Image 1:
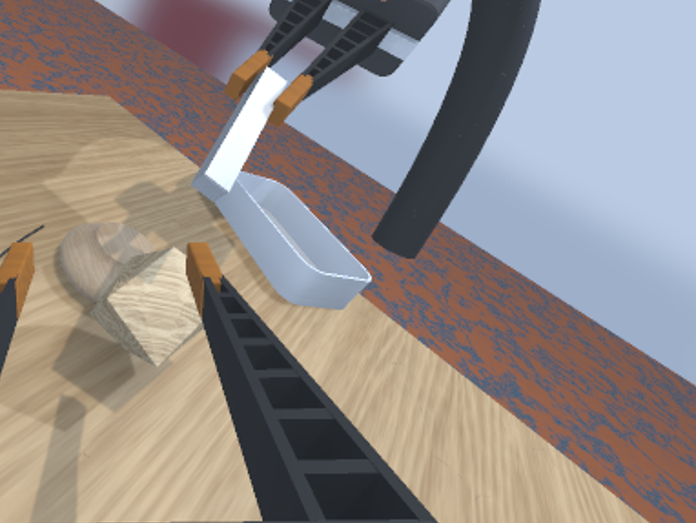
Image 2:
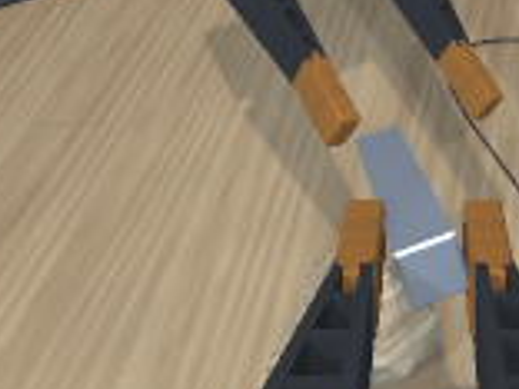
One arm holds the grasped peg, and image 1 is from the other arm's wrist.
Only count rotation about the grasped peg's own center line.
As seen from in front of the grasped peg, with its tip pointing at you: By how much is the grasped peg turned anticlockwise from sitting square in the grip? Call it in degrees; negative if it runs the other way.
-17.5
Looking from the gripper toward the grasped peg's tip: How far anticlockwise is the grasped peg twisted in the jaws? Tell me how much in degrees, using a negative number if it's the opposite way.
17.5
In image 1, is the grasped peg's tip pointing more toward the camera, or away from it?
Toward
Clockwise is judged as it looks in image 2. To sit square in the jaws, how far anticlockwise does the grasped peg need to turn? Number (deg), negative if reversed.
-17.5
